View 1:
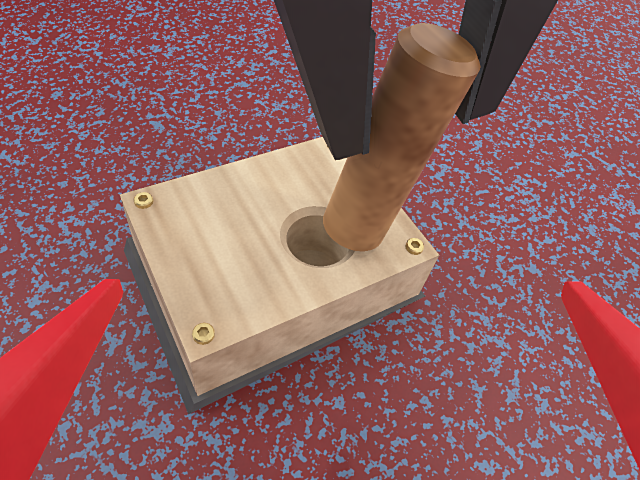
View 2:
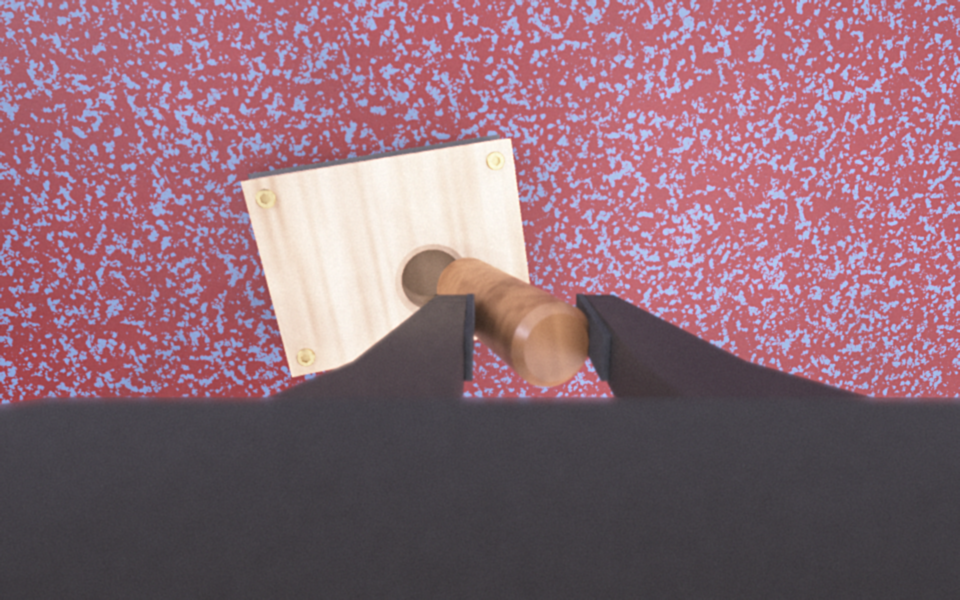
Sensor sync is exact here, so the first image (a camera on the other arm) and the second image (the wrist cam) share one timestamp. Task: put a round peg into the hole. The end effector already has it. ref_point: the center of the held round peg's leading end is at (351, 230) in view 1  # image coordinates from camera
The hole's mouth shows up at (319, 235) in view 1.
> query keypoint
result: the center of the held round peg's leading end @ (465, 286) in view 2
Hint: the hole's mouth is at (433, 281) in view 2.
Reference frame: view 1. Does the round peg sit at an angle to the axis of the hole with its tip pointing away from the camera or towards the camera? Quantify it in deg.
6 degrees towards

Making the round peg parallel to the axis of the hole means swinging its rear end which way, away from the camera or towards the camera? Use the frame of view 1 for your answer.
towards

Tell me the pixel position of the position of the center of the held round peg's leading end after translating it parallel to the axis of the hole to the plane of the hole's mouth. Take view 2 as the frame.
(464, 285)

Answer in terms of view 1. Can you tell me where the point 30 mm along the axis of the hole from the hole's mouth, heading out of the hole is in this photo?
(332, 162)

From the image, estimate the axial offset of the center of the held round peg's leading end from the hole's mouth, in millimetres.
1.4

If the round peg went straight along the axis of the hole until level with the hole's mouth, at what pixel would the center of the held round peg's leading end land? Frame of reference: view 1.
(350, 233)

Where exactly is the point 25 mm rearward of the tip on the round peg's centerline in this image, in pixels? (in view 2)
(494, 306)

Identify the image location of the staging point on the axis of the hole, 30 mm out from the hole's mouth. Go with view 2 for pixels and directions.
(444, 307)

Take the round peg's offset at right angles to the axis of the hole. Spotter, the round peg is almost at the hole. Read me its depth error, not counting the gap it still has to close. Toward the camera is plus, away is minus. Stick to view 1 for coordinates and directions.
-3.5 mm

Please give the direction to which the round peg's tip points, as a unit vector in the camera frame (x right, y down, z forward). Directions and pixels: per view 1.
[-0.27, 0.64, 0.72]

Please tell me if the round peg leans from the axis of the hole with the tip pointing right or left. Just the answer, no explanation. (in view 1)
left

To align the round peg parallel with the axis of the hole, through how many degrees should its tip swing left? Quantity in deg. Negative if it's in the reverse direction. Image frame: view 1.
-8

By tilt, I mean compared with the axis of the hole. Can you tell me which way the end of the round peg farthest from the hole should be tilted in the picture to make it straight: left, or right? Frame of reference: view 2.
Left
